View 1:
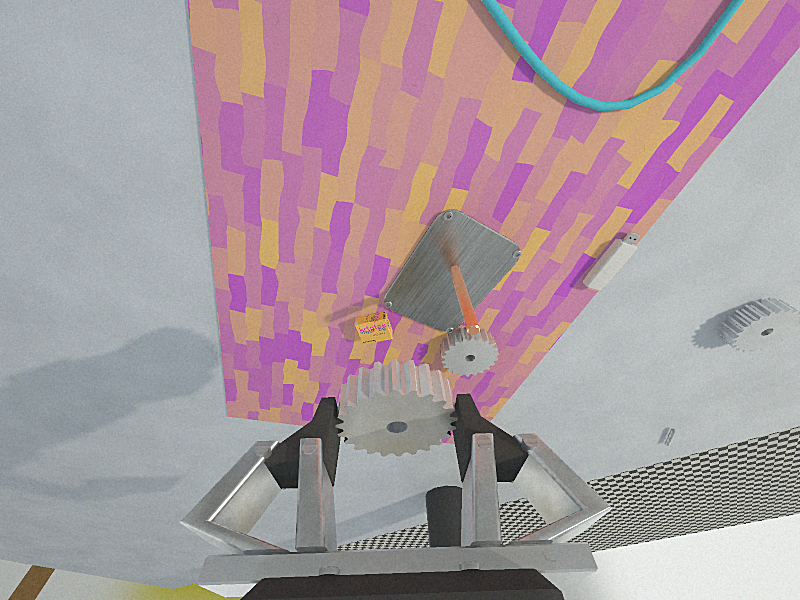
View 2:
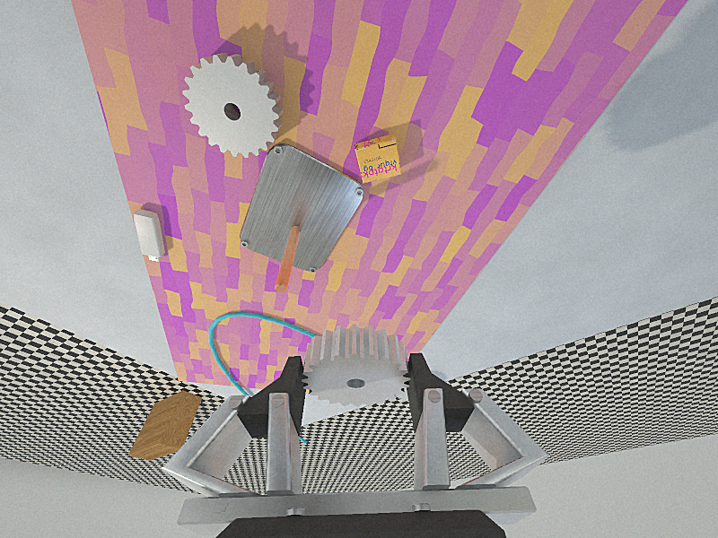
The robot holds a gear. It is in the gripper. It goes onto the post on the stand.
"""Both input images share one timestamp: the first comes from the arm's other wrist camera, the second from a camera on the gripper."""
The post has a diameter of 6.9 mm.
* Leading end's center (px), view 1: (395, 396)
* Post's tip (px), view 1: (473, 330)
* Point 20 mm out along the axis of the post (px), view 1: (482, 359)
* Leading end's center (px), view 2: (356, 355)
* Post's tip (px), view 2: (280, 289)
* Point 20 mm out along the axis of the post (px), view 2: (273, 317)
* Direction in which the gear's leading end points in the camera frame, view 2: [0.00, -0.66, 0.75]
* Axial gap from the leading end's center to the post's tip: 41 mm
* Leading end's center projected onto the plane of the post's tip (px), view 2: (354, 291)
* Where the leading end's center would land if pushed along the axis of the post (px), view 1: (394, 328)
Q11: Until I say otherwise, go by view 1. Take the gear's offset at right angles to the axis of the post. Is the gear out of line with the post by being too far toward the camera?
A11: Yes
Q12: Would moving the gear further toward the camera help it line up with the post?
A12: No
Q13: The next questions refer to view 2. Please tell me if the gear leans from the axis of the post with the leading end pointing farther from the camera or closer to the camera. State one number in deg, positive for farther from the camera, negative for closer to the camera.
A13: 0
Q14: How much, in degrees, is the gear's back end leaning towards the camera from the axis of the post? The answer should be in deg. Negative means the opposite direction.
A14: 0
